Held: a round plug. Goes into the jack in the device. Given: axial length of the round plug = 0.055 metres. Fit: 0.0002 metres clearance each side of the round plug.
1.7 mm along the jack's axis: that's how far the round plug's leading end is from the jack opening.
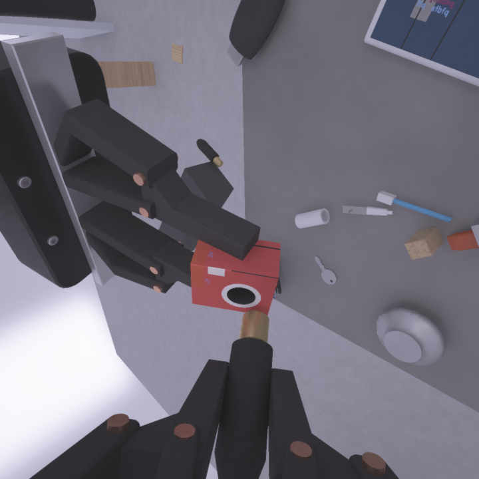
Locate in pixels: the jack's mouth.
(241, 296)
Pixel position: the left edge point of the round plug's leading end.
(246, 313)
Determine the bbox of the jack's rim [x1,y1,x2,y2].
[226, 287, 255, 304]
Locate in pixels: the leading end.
(256, 315)
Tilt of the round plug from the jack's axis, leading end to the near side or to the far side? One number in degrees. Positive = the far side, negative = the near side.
-1
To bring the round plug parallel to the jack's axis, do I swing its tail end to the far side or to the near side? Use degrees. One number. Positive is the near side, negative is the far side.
1
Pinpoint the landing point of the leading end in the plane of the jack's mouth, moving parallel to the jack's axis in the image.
(256, 311)
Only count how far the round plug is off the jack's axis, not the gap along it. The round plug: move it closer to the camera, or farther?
Closer
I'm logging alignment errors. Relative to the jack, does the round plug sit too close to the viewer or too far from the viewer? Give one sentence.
It sits too far from the viewer.
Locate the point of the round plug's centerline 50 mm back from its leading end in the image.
(238, 467)
